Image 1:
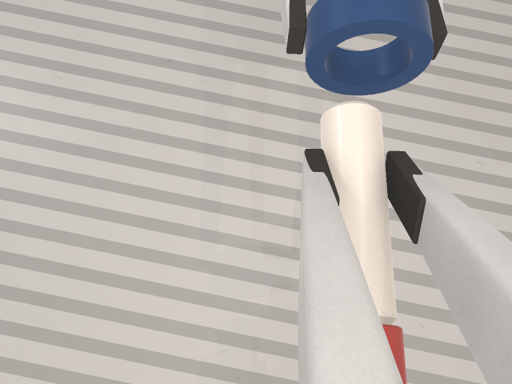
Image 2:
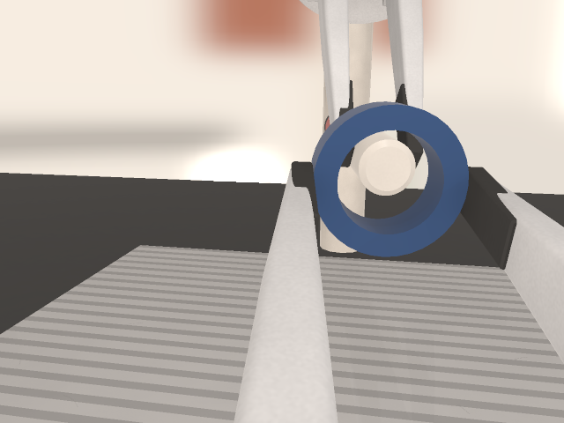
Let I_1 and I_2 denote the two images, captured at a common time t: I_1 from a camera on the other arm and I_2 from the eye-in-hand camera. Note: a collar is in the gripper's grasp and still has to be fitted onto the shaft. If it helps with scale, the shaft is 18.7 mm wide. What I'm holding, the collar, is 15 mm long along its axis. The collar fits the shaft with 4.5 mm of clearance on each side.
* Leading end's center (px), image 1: (367, 62)
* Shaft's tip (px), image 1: (350, 113)
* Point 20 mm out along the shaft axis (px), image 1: (347, 60)
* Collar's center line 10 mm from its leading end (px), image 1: (366, 36)
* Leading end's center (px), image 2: (380, 172)
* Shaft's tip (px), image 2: (388, 169)
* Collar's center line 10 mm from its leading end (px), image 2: (386, 179)
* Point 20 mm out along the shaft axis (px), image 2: (401, 181)
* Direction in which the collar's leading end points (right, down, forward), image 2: [0.01, -0.26, 0.96]
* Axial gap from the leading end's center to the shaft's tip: 18 mm
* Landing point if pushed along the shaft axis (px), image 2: (370, 162)
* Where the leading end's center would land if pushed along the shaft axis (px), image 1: (371, 110)
